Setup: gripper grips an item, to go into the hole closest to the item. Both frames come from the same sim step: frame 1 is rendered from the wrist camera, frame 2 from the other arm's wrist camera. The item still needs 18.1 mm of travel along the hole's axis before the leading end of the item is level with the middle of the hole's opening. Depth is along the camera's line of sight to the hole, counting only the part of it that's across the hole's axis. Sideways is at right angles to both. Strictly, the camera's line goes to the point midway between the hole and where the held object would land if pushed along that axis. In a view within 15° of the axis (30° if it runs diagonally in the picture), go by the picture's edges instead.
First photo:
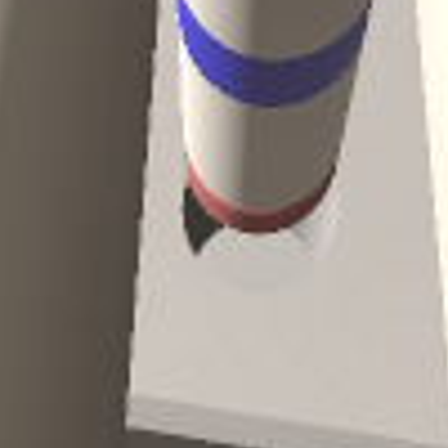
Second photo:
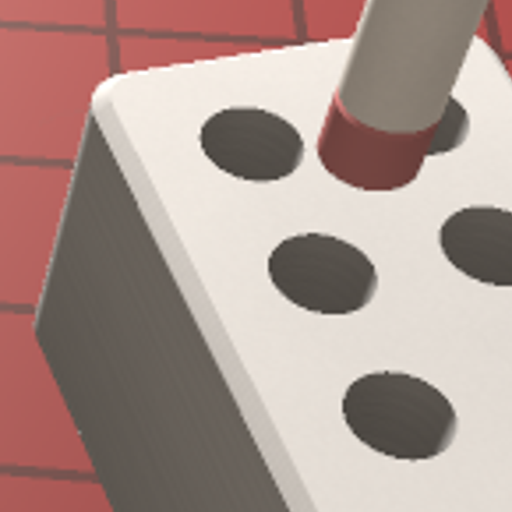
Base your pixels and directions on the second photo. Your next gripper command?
It's lined up and straight, so slide it straight in.
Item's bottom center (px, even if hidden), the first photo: (261, 150)
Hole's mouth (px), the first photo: (260, 204)
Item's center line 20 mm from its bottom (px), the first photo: (267, 86)
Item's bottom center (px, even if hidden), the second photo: (366, 160)
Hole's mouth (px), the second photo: (322, 273)
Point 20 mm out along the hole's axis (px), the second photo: (369, 150)
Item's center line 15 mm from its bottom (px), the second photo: (404, 59)
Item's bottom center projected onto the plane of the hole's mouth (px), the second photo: (323, 271)
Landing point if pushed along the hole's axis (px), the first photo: (257, 200)
